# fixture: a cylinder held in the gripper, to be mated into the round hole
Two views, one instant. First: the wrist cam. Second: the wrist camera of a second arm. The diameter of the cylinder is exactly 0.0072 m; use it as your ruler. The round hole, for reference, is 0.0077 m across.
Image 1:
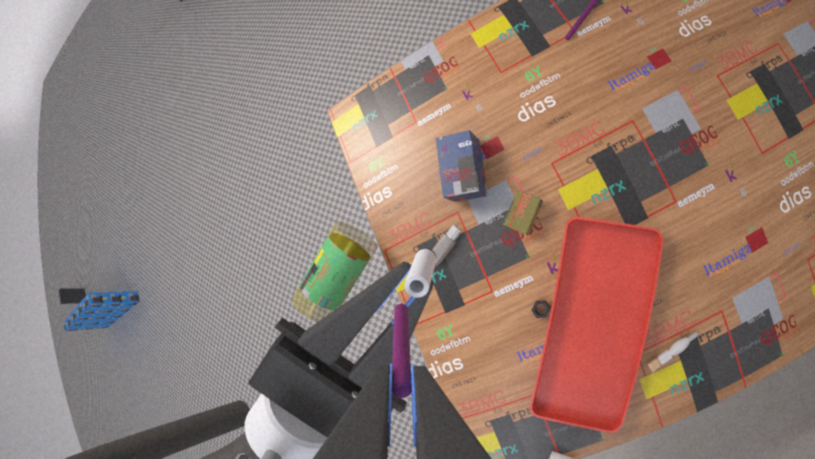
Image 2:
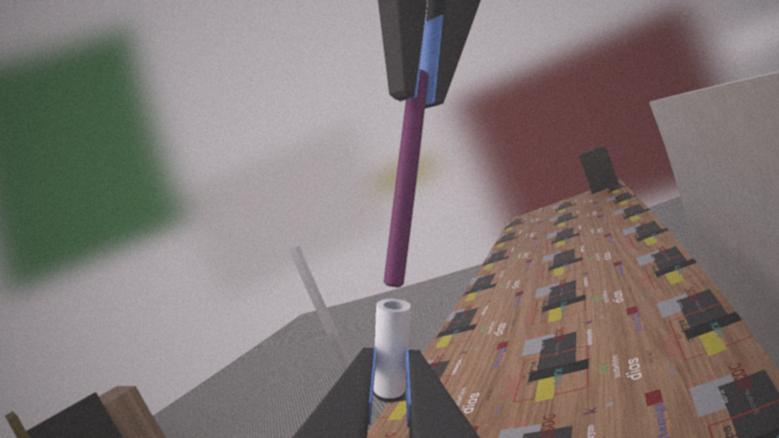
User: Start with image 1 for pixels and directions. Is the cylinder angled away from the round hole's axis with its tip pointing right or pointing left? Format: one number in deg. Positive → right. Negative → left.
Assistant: -8

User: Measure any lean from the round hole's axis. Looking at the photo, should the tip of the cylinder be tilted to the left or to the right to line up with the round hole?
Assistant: To the right.

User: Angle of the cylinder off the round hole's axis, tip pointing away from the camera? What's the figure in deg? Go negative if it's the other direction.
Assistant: 10

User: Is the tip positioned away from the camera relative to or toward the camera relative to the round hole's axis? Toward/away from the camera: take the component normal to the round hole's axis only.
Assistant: Away

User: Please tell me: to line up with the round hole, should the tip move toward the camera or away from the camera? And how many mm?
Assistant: 9.3 mm toward
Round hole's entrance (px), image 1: (416, 286)
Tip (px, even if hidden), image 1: (401, 309)
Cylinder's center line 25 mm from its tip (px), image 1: (401, 329)
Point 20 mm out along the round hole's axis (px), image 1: (410, 304)
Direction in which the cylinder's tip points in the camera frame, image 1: [-0.02, -0.20, 0.98]
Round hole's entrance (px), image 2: (393, 305)
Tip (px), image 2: (393, 286)
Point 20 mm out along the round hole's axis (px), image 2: (396, 254)
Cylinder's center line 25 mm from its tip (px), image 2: (402, 213)
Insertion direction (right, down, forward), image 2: [-0.04, 0.98, 0.19]
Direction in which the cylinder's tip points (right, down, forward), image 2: [-0.12, 0.99, -0.01]
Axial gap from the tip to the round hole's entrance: 11.5 mm
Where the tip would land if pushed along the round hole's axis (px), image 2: (391, 316)
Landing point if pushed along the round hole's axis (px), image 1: (405, 298)
